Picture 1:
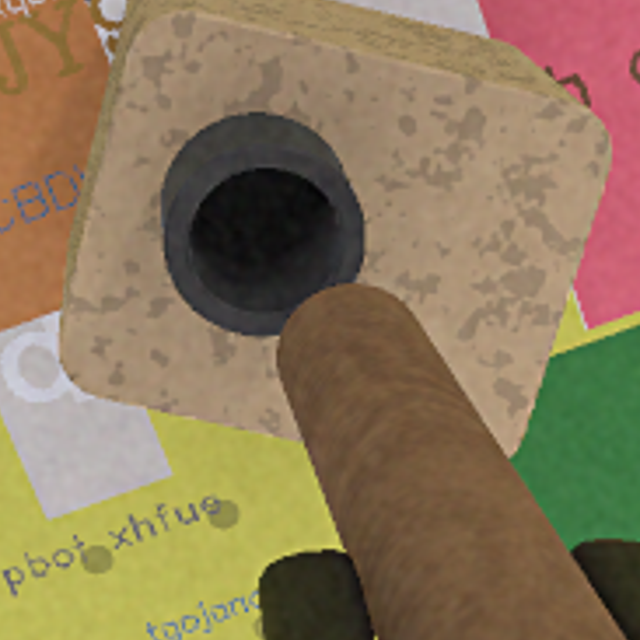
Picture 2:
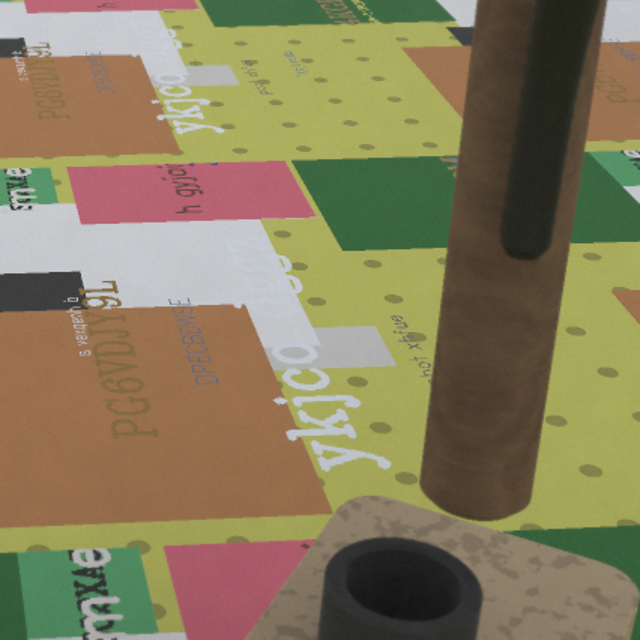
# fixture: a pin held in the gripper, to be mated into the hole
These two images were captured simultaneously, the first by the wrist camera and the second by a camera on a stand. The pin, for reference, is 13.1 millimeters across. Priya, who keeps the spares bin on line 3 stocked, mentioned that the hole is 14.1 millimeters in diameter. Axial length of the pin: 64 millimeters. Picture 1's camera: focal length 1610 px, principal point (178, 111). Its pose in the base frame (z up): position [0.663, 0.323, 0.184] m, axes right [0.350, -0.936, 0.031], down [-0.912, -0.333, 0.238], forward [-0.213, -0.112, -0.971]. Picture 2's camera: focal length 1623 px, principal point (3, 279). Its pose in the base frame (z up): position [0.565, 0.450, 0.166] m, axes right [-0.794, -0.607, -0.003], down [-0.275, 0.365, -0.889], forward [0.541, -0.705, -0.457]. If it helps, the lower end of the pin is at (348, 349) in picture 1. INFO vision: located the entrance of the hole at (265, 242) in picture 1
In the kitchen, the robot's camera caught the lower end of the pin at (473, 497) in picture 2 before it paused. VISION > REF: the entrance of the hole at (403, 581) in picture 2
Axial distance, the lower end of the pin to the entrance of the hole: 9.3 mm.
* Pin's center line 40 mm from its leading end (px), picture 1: (464, 579)
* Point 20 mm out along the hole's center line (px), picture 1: (286, 321)
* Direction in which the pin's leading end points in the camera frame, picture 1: [-0.08, -0.22, 0.97]
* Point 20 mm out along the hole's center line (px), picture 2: (422, 442)
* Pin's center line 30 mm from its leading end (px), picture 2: (504, 271)
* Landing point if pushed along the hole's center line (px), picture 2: (464, 559)
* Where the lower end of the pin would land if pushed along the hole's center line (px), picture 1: (334, 311)
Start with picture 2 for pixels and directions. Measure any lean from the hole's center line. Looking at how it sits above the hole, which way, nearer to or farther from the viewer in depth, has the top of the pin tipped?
Away from the viewer
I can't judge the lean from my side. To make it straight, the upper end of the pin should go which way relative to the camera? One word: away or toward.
toward
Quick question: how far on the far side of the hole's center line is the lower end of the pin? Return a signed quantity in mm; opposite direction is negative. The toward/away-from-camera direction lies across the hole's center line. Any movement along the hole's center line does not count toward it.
6.7
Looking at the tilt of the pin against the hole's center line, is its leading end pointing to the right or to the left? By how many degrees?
Right, 1°
